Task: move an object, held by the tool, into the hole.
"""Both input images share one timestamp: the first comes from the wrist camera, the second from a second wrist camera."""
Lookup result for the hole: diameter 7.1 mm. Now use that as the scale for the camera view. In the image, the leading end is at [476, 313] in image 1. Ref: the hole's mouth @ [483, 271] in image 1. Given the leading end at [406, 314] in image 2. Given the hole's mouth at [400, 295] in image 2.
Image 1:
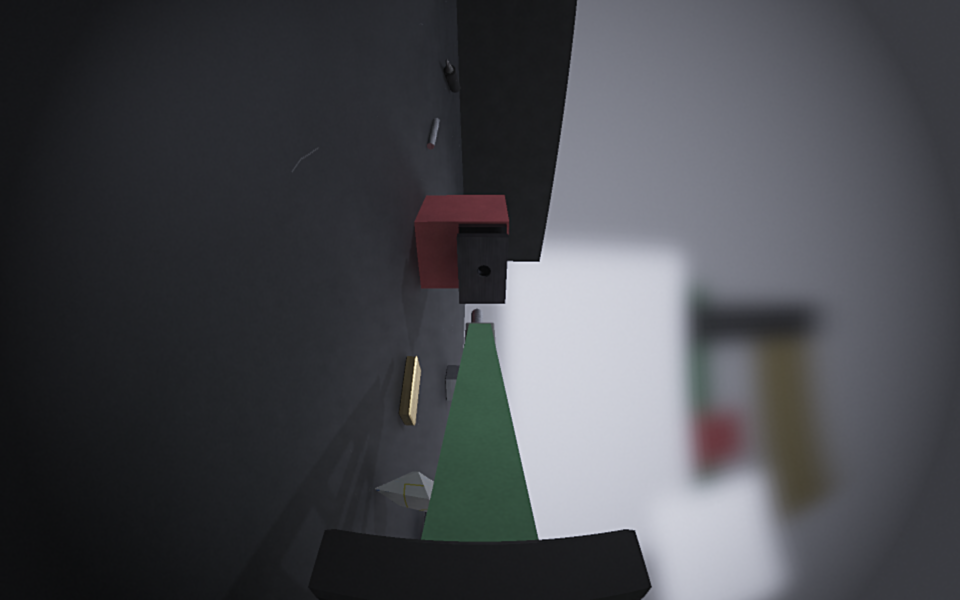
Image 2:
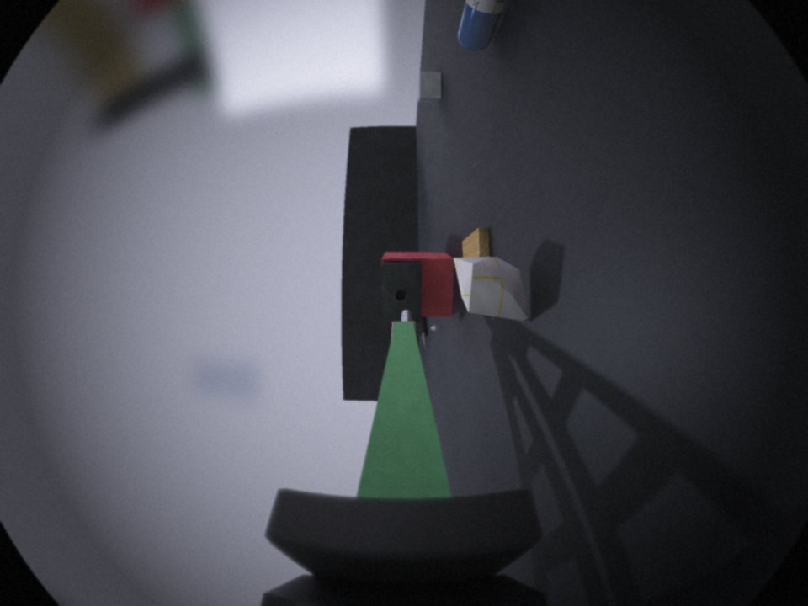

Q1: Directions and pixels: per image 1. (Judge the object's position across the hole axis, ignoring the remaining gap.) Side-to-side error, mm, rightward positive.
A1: -3.3 mm
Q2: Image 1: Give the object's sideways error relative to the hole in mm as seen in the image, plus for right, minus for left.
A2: -3.3 mm
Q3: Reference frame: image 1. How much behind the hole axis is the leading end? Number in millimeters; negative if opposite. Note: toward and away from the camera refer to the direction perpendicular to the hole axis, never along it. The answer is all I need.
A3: -0.8
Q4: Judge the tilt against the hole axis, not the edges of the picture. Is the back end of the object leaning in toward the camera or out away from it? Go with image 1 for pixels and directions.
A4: toward
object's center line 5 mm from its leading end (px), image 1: [476, 318]
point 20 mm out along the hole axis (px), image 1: [483, 290]
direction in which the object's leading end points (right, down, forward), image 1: [0.00, -0.43, 0.90]
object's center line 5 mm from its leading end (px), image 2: [406, 318]
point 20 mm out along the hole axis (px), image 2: [400, 303]
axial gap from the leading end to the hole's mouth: 41.2 mm
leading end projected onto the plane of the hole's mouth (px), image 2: [405, 296]
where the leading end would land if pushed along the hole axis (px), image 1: [478, 270]
